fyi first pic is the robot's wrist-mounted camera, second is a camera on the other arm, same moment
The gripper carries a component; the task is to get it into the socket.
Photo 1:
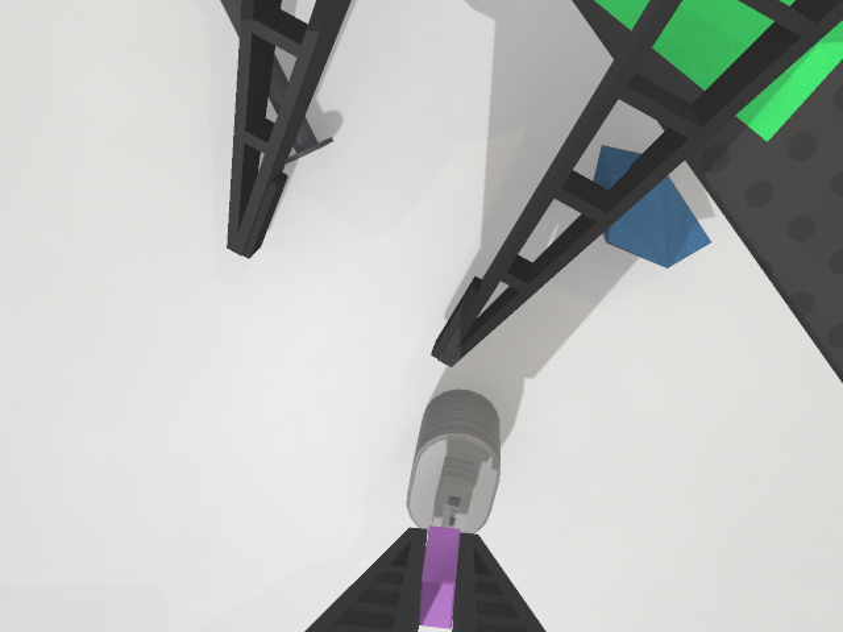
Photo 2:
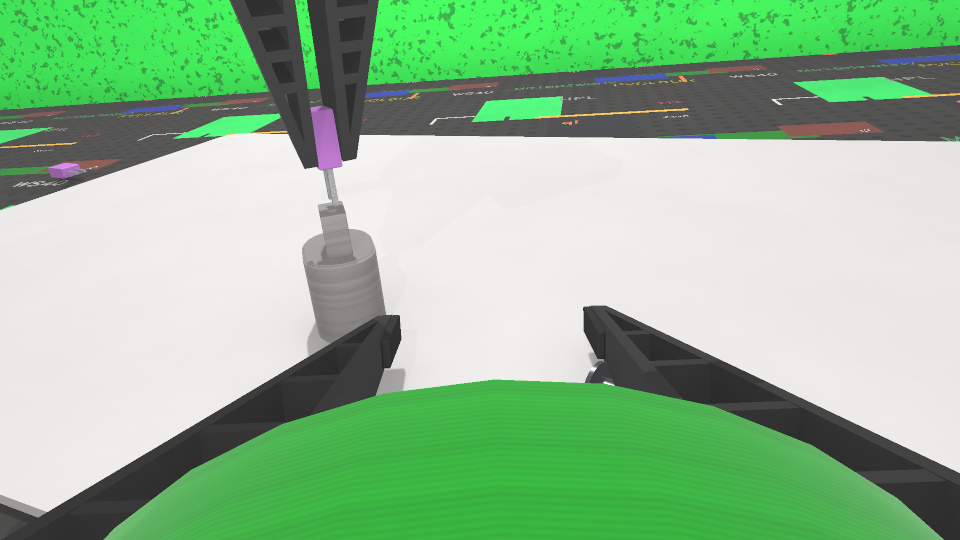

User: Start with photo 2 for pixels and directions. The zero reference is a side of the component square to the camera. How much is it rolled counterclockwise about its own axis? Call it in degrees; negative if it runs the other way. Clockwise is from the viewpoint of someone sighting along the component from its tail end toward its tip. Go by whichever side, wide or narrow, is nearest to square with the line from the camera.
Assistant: 9
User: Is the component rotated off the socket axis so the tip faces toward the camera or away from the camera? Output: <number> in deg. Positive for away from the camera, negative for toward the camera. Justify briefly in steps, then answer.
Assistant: Tip at (333, 200)
20 mm back along its center line: (319, 126)
If it were straight, that would be at (320, 127)
The difference has a component of 0.9 px away from the camera
At about 0.72 px/mm, that's 0.9 / 0.72 = 1.2 mm
Its tail end leans asin(1.2 / 20) = 3° that way, so its tip points toward the camera
Final answer: -3
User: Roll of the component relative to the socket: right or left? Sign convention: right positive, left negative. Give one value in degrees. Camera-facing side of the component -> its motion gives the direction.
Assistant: 8
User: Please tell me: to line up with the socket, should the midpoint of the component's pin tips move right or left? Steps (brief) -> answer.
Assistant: Tip at (333, 200), socket at (331, 208)
Gap along the axis ≈ 2.2 mm
Pushed straight in, it lands at (335, 208)
Its miss has a component of 3.7 px right
Scale that way ≈ 3.74 px/mm
Offset = 3.7 / 3.74 = 1.0 mm
Final answer: Left
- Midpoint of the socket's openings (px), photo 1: (451, 512)
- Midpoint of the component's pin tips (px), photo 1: (446, 517)
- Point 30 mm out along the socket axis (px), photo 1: (442, 613)
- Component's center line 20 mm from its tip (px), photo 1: (438, 586)
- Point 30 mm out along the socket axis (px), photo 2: (310, 97)
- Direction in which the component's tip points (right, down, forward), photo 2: [0.10, 0.93, 0.34]
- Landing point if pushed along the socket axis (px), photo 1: (447, 511)
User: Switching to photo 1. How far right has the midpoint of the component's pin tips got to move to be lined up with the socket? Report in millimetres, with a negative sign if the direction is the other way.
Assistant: 1.0
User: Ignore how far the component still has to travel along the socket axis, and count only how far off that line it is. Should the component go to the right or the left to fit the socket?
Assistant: It should go to the right.
